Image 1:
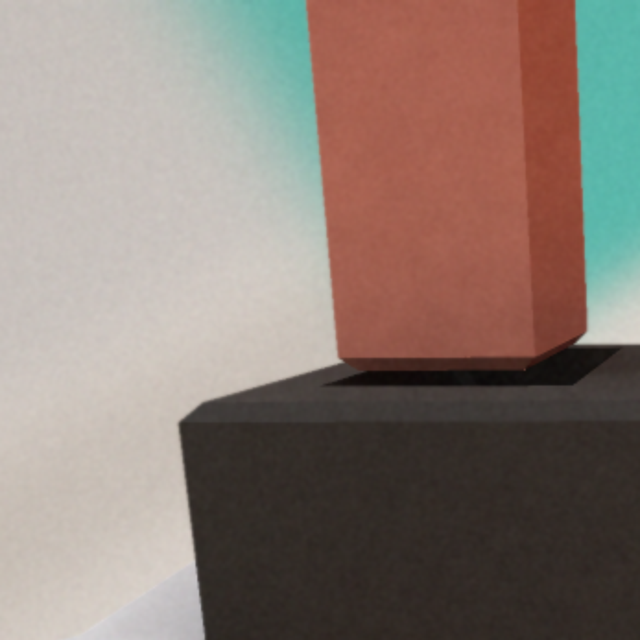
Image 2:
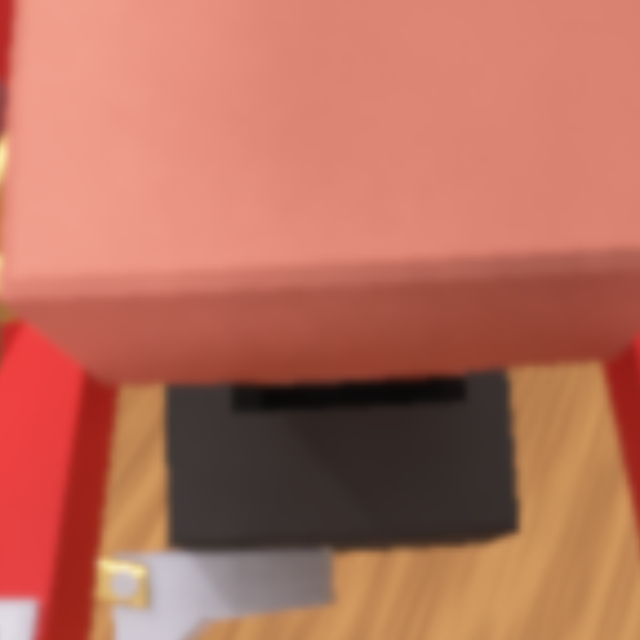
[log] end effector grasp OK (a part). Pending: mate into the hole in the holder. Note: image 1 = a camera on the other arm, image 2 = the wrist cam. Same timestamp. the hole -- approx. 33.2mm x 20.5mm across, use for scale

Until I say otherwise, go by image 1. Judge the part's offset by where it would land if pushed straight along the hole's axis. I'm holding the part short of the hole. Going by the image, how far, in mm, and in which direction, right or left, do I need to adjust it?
1 mm, right
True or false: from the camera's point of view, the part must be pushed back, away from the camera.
False
